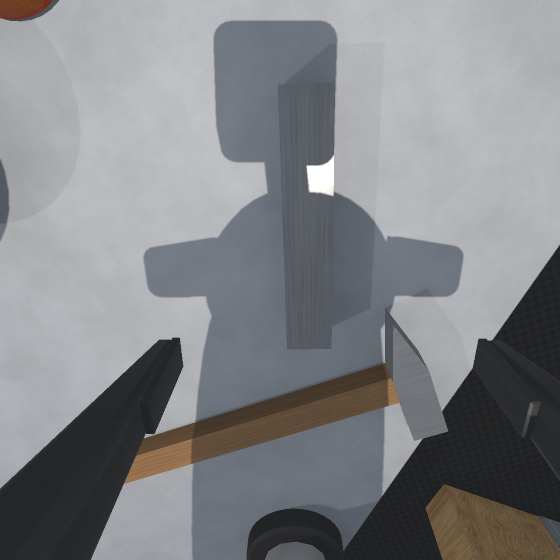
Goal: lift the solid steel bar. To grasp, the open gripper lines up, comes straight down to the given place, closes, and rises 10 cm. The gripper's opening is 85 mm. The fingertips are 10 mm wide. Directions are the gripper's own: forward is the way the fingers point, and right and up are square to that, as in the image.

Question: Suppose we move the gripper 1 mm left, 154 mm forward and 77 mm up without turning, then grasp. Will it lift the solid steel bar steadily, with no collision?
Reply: No.
